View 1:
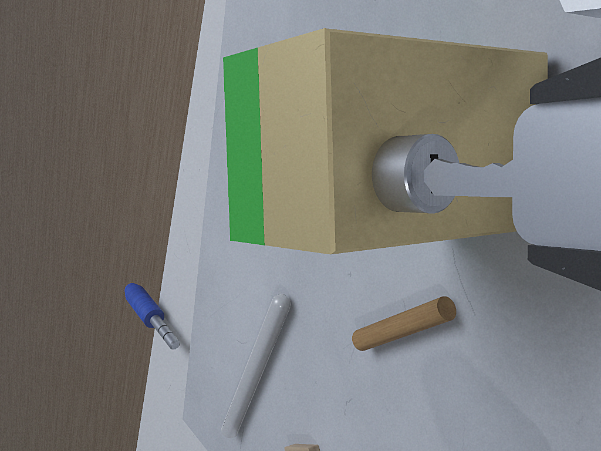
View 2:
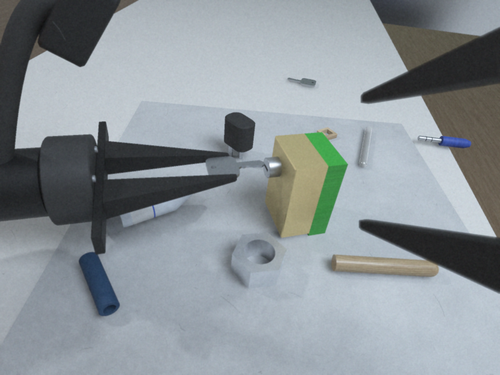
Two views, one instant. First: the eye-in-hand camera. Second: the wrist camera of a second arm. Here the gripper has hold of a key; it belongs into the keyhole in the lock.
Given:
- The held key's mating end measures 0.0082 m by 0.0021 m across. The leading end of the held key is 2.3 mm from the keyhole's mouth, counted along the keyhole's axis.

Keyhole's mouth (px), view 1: (434, 173)
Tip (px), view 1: (427, 175)
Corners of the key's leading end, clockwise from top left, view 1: (424, 169), (431, 169), (431, 181), (424, 181)
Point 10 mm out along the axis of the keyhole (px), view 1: (469, 173)
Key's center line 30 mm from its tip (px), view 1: (550, 174)
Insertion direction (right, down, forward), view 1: [-0.58, -0.05, 0.81]
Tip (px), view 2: (264, 163)
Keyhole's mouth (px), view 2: (266, 167)
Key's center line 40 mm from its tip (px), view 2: (217, 168)
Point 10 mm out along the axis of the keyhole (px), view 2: (255, 169)
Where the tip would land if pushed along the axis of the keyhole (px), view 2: (266, 163)
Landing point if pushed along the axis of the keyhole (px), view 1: (419, 175)
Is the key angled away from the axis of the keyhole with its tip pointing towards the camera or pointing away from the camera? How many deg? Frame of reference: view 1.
0 deg
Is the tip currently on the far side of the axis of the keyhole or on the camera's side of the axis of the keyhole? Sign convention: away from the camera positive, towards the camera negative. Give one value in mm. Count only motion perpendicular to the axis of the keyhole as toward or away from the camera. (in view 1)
-4.4
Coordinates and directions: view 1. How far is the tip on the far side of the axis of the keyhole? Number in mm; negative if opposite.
-4.4
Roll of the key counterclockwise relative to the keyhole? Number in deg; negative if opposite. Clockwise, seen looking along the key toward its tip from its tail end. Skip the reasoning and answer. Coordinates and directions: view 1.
-2
